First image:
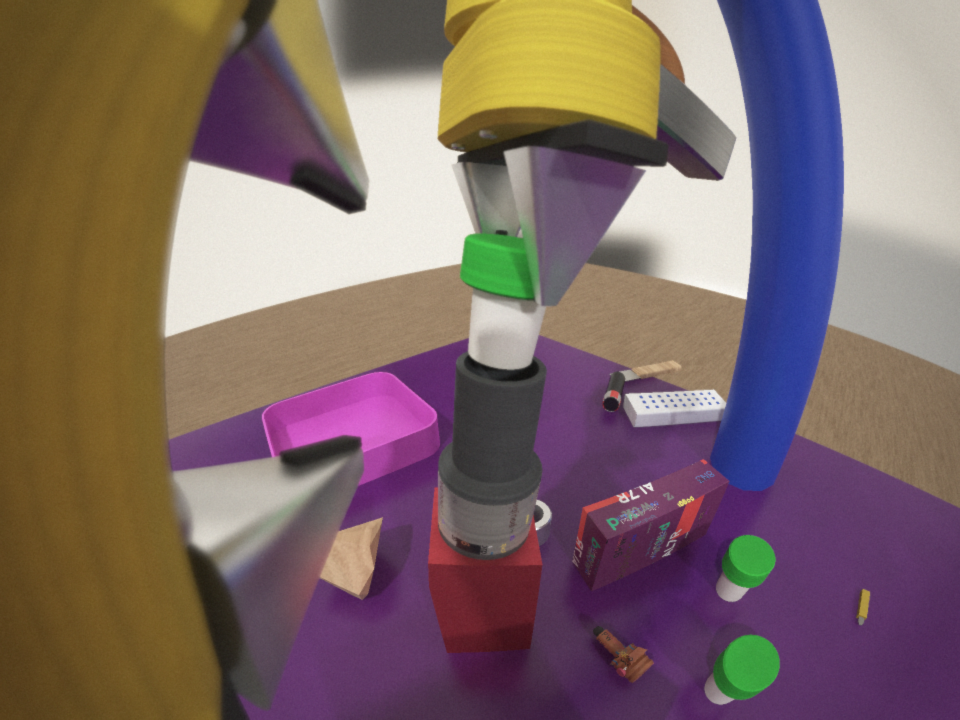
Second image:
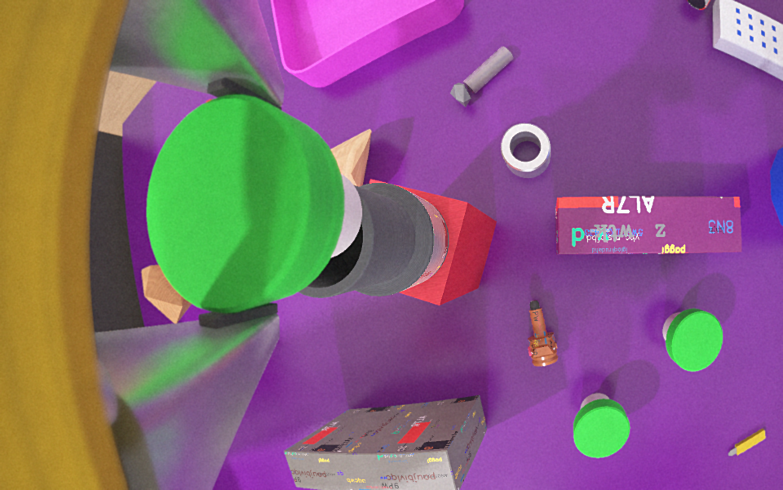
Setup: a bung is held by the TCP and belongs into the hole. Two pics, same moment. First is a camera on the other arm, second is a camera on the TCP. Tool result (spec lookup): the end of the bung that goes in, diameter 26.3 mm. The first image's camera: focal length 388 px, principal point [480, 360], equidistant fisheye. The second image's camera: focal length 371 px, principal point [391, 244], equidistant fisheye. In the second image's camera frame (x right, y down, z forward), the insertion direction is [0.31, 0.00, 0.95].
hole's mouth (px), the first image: [501, 364]
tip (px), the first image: [500, 354]
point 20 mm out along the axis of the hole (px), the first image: [507, 310]
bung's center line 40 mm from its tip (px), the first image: [518, 248]
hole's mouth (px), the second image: [315, 236]
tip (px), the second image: [319, 213]
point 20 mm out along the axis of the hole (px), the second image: [271, 235]
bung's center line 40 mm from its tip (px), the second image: [217, 202]
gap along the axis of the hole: 0.9 mm
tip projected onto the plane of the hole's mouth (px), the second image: [320, 213]
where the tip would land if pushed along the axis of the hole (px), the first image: [499, 356]
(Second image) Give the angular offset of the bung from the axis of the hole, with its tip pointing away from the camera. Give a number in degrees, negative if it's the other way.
+4
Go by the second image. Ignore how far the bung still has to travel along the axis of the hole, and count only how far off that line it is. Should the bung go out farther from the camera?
Yes
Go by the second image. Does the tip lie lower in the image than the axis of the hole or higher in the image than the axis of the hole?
higher
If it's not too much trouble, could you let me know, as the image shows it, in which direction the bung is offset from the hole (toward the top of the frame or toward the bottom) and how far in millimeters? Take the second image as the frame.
Toward the top of the frame, 6.2 mm
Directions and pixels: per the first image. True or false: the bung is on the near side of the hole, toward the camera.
False
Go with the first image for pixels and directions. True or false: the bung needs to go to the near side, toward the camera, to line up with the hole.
True
